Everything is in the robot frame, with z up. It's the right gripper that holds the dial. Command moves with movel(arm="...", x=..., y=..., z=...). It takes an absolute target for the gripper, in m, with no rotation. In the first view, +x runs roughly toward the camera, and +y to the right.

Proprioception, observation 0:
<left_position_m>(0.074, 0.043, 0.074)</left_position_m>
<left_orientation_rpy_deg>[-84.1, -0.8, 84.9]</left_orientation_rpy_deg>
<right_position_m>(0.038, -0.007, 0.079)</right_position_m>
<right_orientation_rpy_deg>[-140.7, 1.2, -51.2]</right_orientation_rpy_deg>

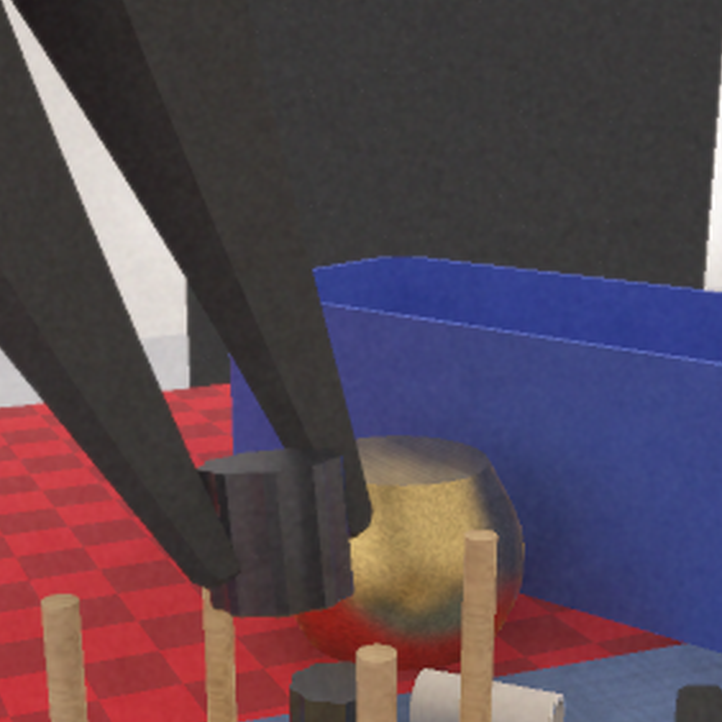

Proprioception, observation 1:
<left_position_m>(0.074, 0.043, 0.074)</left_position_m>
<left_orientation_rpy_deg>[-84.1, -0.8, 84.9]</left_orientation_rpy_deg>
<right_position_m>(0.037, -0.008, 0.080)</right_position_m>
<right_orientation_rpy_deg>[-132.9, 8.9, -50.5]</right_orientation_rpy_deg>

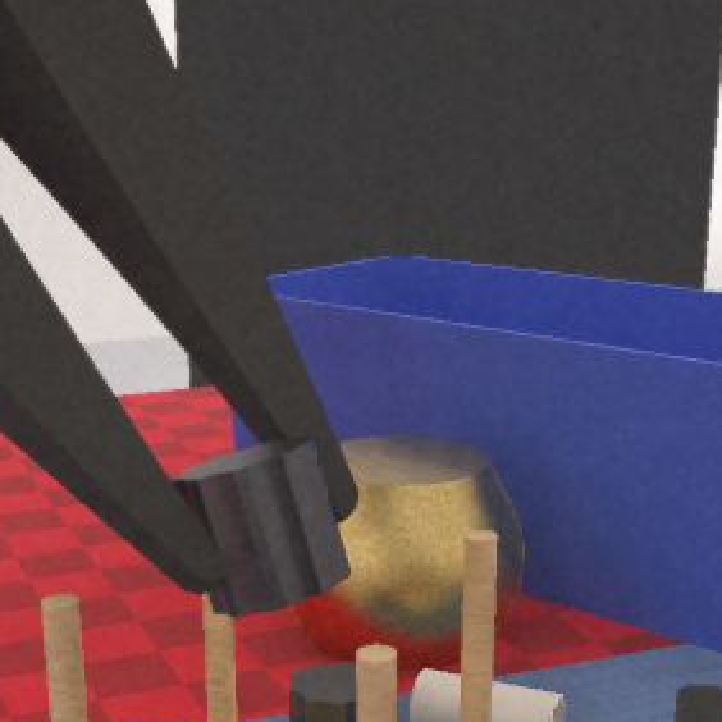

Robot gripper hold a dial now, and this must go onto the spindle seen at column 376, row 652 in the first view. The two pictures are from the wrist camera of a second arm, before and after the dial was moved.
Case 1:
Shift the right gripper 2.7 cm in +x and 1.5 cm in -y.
movel(arm="right", x=0.064, y=-0.023, z=0.080)
